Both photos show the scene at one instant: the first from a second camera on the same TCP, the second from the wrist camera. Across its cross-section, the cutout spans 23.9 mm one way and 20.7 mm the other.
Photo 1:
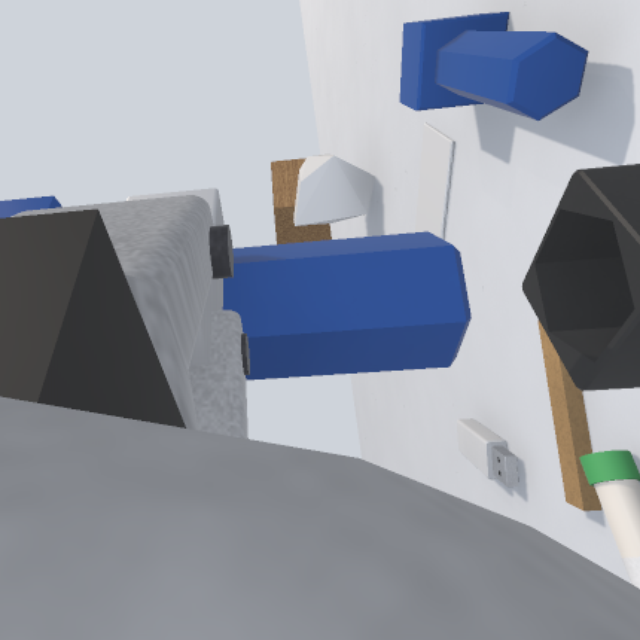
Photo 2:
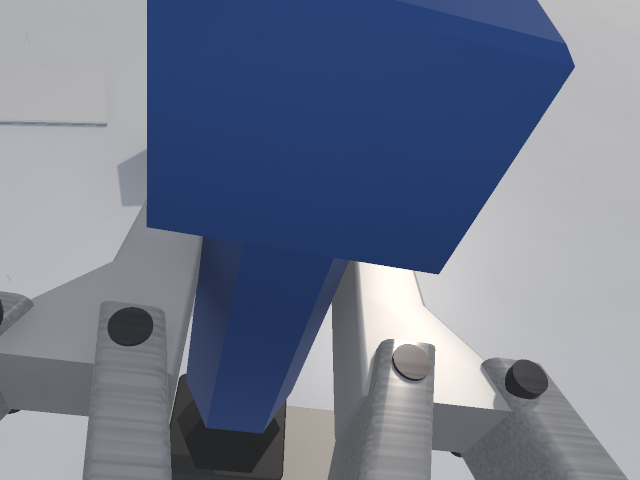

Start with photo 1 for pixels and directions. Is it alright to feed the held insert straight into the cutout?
Yes. It's lined up and straight, so guide it straight in.
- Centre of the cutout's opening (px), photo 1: [576, 282]
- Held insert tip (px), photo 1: [446, 296]
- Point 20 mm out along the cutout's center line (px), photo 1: [440, 293]
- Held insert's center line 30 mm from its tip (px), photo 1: [251, 311]
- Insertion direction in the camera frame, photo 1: [0.99, -0.08, -0.08]
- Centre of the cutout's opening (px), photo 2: [229, 424]
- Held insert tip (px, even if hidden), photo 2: [238, 388]
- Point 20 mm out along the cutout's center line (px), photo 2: [240, 383]
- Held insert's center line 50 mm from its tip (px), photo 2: [286, 218]
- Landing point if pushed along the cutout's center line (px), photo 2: [228, 426]
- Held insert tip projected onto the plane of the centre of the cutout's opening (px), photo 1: [578, 286]
